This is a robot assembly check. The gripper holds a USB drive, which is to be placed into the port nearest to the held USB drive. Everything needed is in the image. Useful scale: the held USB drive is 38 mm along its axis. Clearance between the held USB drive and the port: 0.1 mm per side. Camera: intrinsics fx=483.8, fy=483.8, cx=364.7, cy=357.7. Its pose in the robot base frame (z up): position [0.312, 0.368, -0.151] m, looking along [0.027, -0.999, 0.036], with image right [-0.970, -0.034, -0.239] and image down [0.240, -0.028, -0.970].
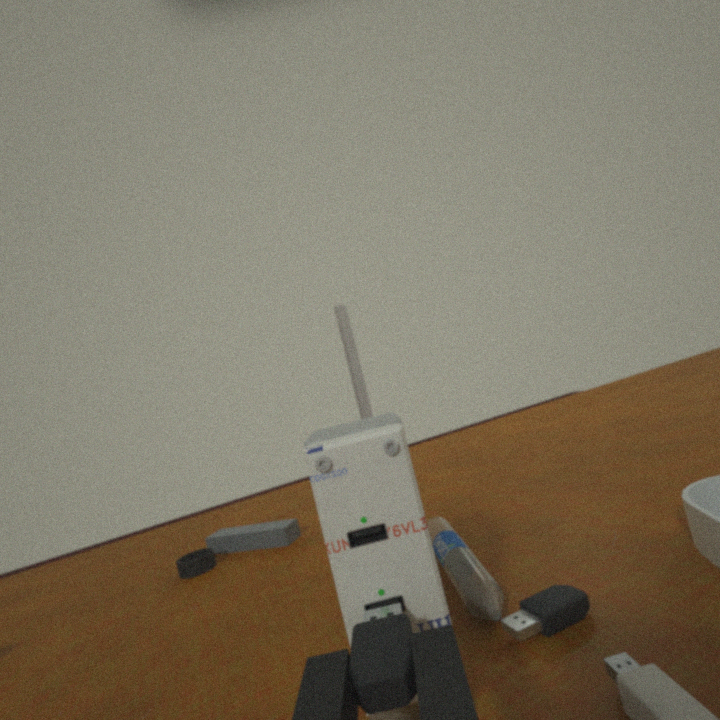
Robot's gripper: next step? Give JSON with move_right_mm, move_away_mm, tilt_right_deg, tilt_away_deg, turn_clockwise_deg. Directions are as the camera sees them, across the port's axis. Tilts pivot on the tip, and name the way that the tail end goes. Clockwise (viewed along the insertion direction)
{"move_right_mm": 0.8, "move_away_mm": -0.4, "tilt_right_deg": 3, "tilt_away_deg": -1, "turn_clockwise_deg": 0}

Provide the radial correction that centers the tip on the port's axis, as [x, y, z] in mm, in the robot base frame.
[-0.8, 0.0, 0.3]

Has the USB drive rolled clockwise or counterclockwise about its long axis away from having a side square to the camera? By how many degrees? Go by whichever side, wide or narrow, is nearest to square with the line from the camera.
counterclockwise, 13°

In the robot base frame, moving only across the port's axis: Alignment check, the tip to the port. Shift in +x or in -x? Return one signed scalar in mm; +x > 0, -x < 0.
-1

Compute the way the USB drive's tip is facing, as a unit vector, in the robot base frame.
[0.00, -1.00, 0.01]

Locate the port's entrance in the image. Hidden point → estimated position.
(385, 608)

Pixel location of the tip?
(383, 613)

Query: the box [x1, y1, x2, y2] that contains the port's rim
[364, 595, 405, 620]

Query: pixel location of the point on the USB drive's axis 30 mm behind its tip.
(384, 674)

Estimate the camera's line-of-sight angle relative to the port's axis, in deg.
25°

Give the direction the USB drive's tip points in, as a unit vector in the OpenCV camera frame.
[0.03, 0.01, 1.00]

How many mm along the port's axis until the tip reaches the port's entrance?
3 mm

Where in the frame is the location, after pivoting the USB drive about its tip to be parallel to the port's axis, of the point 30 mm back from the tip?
(390, 671)

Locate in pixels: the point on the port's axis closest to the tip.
(385, 612)

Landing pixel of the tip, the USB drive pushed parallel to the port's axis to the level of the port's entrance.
(382, 609)
